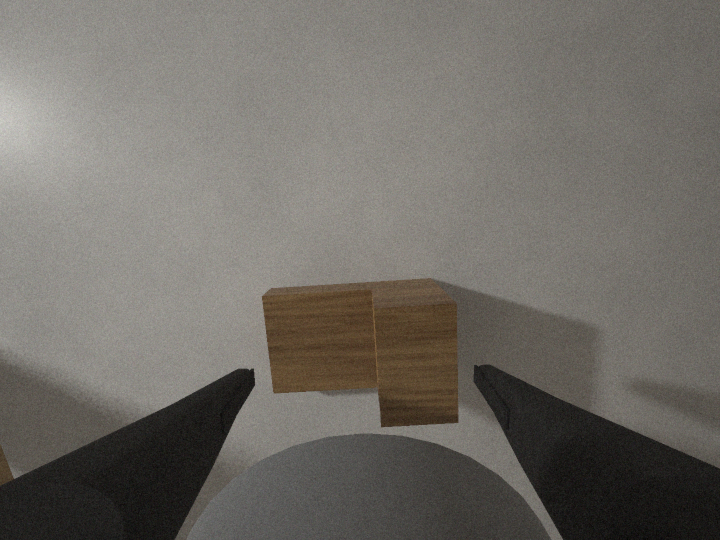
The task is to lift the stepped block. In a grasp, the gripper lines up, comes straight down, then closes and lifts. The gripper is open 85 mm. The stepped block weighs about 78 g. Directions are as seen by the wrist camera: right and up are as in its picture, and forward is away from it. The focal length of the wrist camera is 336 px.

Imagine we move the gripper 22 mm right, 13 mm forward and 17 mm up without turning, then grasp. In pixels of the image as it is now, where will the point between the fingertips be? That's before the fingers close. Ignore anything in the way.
(415, 325)

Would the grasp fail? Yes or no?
No

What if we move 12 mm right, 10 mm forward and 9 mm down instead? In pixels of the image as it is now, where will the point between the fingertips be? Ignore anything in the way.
(391, 388)

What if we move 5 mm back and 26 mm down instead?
(364, 449)

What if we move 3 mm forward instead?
(363, 372)

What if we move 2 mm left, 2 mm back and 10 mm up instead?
(359, 349)
